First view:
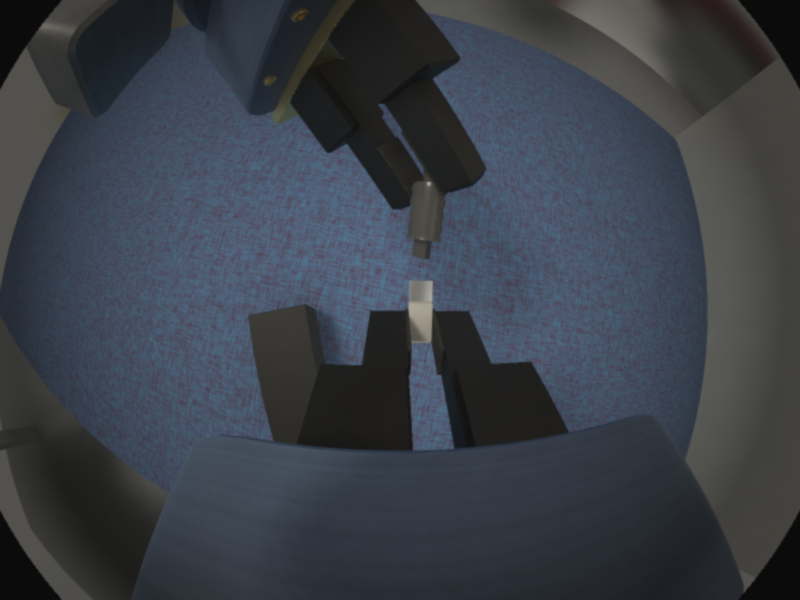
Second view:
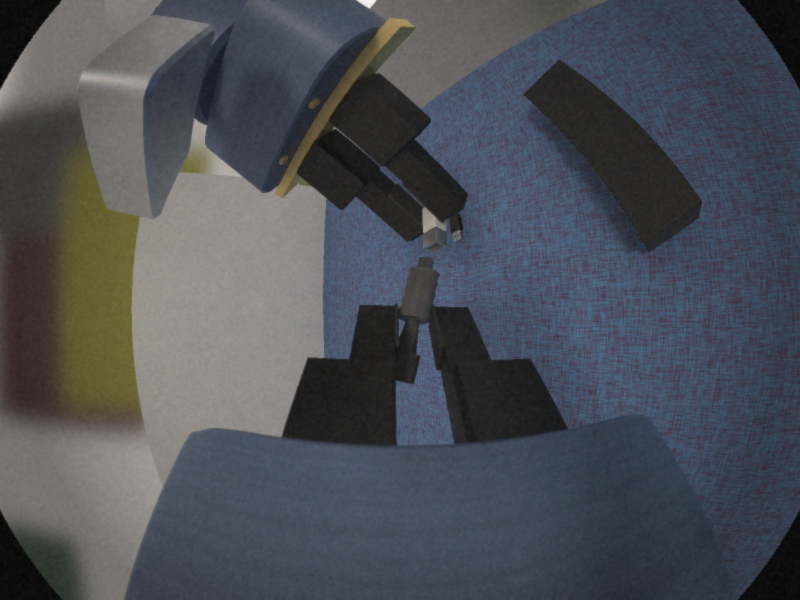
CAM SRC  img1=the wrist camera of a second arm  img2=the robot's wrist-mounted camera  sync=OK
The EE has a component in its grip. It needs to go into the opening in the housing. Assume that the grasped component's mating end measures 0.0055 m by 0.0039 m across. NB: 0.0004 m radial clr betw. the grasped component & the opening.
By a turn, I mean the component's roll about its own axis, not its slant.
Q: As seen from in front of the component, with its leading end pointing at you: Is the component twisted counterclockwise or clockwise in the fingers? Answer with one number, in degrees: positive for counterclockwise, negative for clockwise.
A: -21.5

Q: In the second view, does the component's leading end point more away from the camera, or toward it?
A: Away
